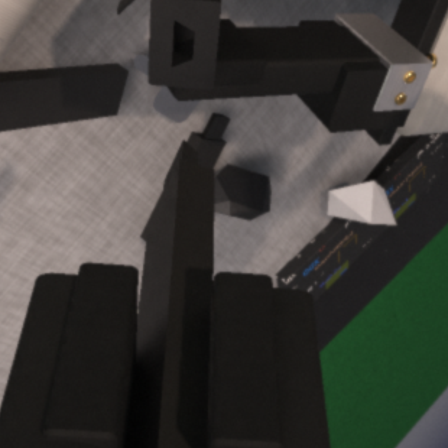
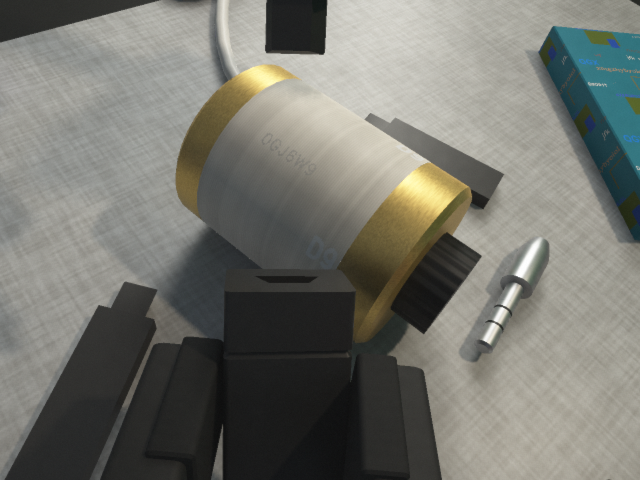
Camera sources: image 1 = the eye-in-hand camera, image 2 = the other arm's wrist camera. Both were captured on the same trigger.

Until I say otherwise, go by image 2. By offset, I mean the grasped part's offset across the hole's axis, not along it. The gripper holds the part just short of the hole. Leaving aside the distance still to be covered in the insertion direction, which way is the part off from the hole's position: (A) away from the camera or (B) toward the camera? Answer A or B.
B
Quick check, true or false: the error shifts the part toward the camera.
True
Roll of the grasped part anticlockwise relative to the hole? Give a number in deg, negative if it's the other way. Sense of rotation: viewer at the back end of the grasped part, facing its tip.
-16.7
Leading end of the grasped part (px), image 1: (182, 161)
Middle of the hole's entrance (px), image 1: (183, 45)
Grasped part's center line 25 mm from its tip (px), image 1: (176, 259)
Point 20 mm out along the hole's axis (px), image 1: (178, 92)
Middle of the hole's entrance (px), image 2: (288, 279)
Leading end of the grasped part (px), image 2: (292, 52)
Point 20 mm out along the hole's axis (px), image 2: (291, 177)
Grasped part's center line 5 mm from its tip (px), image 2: (293, 22)
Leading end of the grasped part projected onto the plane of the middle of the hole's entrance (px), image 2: (285, 282)
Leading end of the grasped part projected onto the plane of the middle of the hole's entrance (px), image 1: (191, 48)
